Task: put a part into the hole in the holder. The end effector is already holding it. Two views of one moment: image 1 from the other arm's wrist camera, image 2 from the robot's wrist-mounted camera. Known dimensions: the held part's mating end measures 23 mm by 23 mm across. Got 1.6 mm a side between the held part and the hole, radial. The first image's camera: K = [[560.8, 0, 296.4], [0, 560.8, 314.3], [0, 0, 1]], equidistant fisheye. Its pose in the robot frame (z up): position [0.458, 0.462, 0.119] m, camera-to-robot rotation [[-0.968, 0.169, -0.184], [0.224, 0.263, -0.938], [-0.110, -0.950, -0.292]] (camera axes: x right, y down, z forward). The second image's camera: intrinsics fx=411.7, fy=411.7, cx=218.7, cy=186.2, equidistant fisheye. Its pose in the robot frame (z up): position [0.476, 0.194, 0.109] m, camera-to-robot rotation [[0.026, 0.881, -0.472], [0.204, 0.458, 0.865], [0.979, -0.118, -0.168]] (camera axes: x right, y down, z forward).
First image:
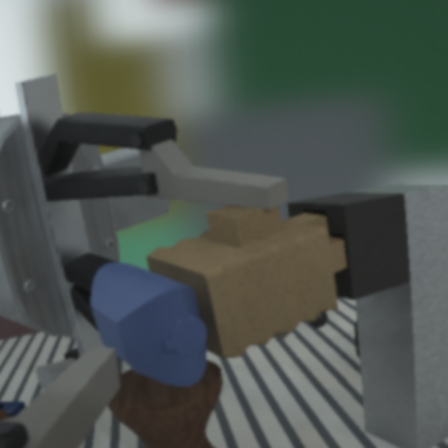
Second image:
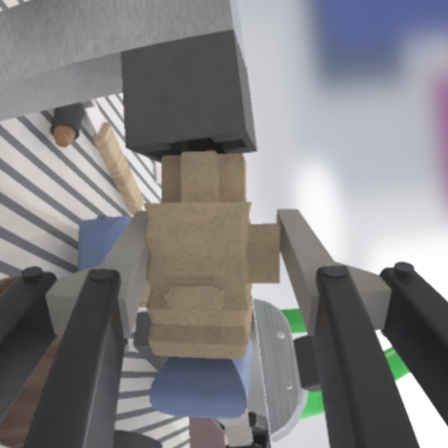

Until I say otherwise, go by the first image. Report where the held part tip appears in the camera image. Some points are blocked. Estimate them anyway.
[321, 248]
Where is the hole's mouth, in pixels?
[318, 249]
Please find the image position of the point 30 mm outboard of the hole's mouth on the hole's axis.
[240, 268]
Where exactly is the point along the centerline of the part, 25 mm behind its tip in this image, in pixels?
[259, 272]
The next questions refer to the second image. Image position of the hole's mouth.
[198, 149]
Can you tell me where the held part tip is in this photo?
[204, 156]
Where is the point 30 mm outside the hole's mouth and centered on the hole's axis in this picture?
[208, 258]
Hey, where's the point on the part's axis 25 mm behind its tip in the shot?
[205, 244]
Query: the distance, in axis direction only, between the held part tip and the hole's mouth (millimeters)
1
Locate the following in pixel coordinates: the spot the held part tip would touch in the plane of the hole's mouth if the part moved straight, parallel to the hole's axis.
[204, 151]
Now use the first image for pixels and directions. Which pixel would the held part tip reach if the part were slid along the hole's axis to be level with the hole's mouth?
[324, 247]
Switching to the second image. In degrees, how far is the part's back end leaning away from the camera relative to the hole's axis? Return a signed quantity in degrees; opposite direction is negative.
4
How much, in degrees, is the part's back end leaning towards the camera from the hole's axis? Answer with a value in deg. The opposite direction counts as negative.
-4
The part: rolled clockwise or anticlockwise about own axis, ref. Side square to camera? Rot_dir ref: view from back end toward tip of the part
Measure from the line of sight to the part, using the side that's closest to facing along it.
Anticlockwise
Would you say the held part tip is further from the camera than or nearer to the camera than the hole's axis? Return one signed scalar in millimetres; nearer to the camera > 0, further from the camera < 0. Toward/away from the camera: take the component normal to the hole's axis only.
-3
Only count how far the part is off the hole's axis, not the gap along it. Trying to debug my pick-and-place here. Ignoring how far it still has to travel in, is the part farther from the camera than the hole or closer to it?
Farther
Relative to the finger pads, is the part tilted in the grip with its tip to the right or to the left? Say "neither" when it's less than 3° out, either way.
neither
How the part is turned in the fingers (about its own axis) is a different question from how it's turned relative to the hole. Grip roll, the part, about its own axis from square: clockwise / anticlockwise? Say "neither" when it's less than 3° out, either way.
Anticlockwise
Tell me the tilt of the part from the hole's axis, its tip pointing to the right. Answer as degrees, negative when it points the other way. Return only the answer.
5
